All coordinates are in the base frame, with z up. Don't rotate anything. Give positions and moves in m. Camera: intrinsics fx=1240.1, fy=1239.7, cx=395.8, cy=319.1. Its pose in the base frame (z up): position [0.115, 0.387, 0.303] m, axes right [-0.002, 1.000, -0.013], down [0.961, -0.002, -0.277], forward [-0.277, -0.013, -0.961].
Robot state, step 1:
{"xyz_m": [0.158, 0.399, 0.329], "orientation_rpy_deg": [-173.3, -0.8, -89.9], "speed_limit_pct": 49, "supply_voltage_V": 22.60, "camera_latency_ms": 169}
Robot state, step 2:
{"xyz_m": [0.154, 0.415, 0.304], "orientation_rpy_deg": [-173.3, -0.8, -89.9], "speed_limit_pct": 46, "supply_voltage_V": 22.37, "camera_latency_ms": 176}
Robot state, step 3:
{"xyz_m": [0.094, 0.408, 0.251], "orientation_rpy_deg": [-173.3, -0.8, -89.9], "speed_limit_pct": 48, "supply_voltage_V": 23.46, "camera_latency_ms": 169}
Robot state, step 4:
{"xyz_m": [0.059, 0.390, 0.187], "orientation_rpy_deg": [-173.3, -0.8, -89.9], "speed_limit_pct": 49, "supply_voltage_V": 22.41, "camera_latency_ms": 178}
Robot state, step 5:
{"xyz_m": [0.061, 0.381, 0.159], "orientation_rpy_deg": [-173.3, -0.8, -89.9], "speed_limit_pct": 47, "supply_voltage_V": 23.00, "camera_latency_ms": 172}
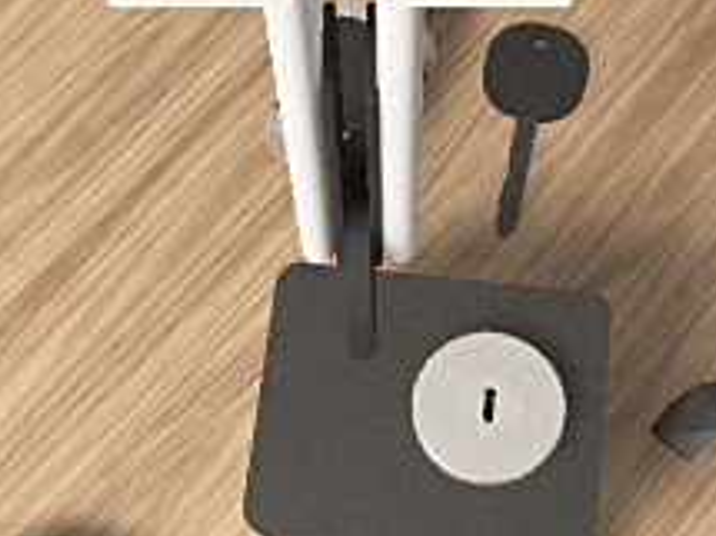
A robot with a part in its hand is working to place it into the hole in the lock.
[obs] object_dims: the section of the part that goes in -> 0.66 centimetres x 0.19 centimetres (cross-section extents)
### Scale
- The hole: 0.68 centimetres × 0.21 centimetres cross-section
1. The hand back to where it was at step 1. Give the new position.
[0.158, 0.399, 0.329]
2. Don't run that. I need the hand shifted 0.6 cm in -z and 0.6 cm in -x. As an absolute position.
[0.055, 0.381, 0.153]
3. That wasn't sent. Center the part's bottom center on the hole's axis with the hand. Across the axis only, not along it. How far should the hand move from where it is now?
[0.002, 0.022, 0.000]
